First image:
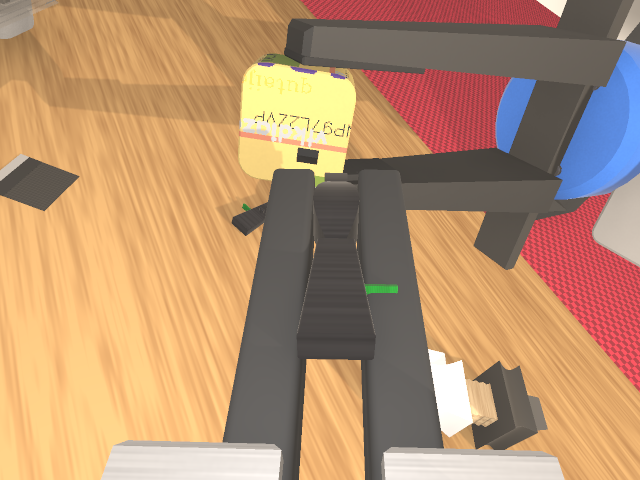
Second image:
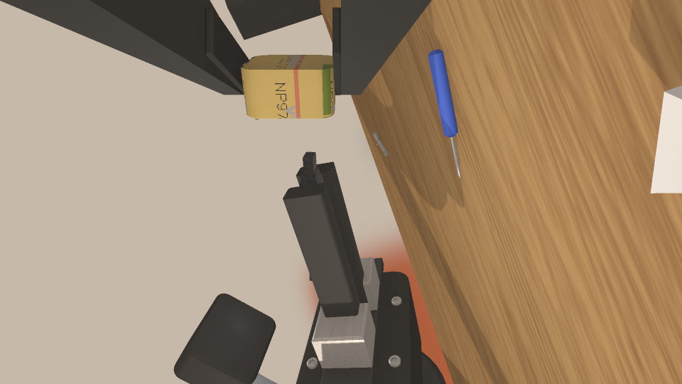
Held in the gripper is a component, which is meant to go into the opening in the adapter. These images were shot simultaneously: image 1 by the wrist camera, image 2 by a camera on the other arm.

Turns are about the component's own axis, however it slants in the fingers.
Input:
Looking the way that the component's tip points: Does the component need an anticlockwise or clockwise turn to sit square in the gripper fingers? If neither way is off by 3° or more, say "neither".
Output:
neither
